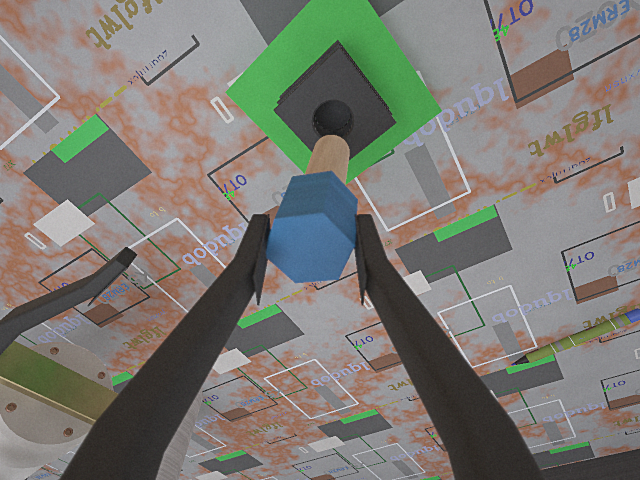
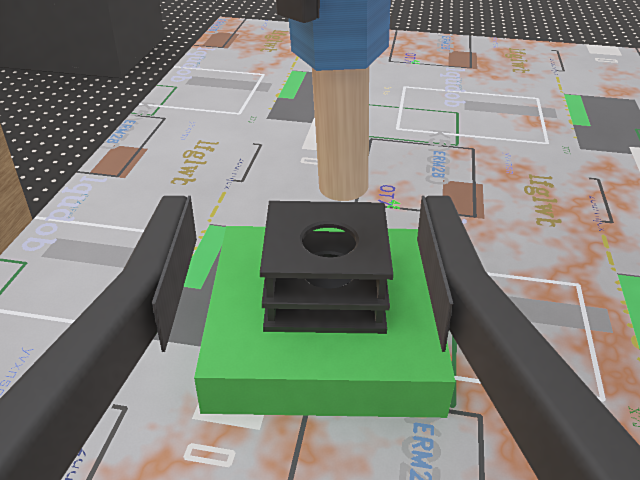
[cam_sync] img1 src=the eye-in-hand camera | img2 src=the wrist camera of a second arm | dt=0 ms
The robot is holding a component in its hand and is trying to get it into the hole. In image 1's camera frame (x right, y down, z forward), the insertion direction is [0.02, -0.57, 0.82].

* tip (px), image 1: (331, 152)
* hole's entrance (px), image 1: (332, 121)
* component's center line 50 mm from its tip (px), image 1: (321, 195)
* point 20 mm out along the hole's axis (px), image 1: (333, 132)
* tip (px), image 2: (343, 185)
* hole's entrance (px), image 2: (329, 238)
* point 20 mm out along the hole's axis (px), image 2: (330, 200)
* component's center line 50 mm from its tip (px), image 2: (340, 69)
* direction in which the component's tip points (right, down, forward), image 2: [0.05, 0.74, 0.67]
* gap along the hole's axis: 3.1 cm
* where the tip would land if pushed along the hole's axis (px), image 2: (341, 246)
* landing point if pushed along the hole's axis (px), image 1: (331, 133)
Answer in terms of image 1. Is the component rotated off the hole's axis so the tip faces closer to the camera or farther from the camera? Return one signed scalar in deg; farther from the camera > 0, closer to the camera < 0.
0
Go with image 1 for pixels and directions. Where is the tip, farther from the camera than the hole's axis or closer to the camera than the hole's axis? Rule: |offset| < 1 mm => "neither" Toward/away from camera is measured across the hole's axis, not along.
farther
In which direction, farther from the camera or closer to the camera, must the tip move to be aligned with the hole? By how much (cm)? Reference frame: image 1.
closer, 0.7 cm
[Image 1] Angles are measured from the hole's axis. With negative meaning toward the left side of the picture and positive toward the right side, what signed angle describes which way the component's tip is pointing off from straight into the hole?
+6°
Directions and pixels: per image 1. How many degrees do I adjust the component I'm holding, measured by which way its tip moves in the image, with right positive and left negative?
-6°
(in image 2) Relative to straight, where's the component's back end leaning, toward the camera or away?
It's leaning toward the camera.
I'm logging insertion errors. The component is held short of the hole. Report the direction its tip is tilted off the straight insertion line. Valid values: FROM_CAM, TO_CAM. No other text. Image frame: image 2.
FROM_CAM
